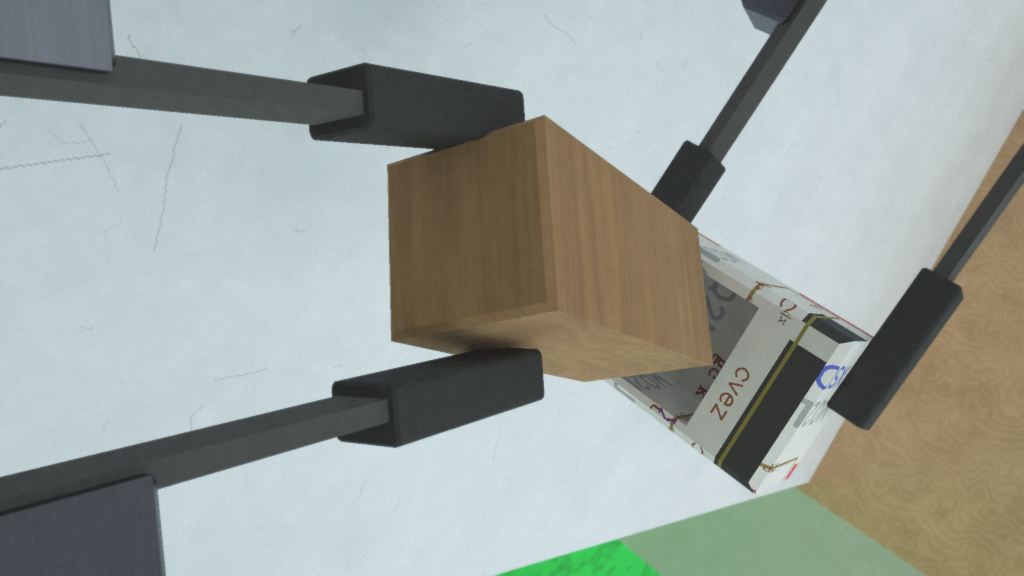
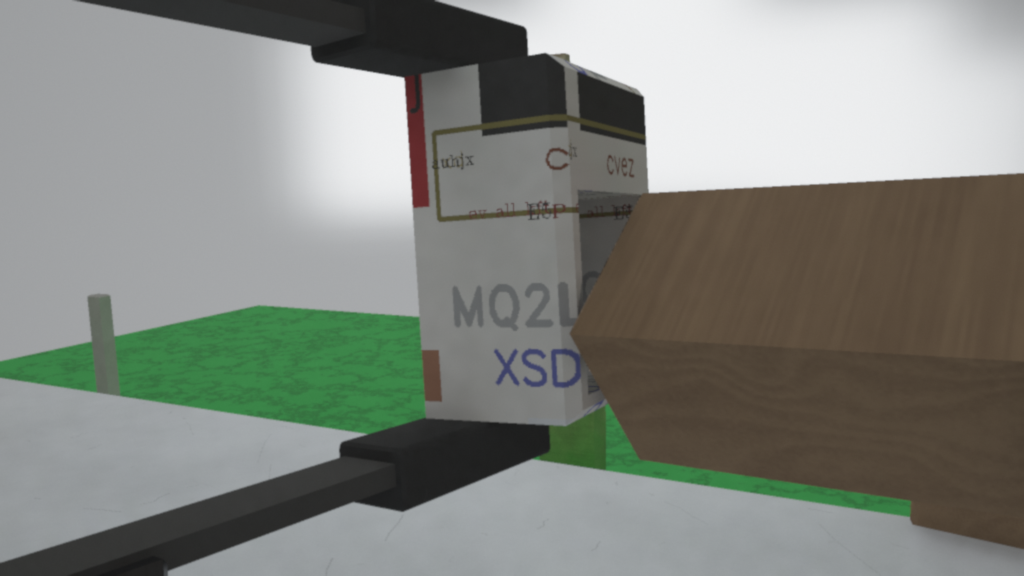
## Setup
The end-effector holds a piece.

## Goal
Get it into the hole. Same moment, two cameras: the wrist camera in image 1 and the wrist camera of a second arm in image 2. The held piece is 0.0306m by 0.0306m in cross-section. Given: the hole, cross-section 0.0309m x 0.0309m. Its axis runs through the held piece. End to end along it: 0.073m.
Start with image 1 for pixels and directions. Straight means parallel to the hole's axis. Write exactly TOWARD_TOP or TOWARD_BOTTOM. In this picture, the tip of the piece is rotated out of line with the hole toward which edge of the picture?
TOWARD_BOTTOM
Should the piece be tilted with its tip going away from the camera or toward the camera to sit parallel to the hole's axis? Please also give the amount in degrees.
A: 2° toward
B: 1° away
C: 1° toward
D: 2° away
A
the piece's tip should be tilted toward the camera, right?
yes
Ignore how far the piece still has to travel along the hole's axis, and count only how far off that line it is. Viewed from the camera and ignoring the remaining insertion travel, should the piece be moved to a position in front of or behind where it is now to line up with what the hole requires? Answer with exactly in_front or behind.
in_front
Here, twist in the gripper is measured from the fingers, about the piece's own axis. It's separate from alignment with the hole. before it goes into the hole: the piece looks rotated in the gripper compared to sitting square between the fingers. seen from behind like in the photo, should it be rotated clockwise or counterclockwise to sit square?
clockwise
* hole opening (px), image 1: [666, 330]
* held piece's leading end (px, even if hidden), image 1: [642, 307]
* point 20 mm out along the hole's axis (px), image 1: [626, 329]
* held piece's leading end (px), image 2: [634, 326]
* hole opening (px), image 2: [619, 285]
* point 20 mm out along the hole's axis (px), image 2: [741, 282]
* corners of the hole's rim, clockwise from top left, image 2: [577, 189], [645, 194], [653, 364], [588, 395]
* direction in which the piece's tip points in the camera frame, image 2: [-0.81, -0.02, 0.59]
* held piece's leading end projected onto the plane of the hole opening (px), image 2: [617, 326]
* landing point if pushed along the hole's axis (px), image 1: [647, 308]
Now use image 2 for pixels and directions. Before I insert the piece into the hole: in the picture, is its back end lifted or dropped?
Dropped
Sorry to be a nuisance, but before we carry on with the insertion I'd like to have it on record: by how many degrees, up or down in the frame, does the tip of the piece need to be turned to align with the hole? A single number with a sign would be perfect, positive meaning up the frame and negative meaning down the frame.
-3°
